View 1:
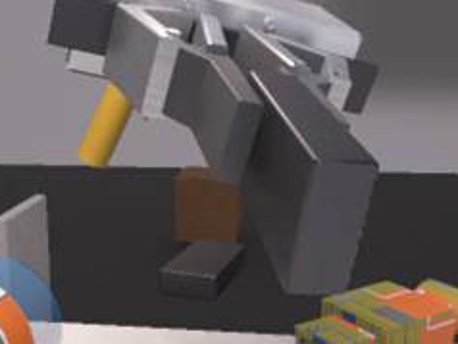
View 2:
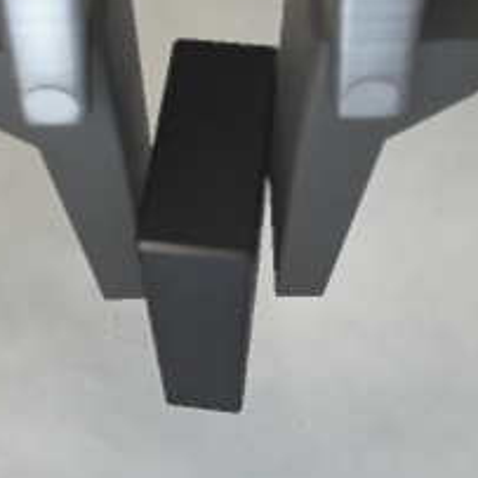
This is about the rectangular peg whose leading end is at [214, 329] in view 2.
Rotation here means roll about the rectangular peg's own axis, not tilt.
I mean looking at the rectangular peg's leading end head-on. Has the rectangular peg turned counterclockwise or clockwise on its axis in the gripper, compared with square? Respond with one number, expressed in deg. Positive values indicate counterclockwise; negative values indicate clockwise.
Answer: 8
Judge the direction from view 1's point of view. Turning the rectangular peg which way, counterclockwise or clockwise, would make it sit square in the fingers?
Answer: Clockwise
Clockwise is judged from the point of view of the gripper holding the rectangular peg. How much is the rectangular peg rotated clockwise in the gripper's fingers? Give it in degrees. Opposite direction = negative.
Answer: 8
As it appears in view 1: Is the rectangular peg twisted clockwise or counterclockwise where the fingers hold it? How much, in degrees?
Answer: 8° counterclockwise
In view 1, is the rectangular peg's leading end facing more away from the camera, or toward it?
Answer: Toward
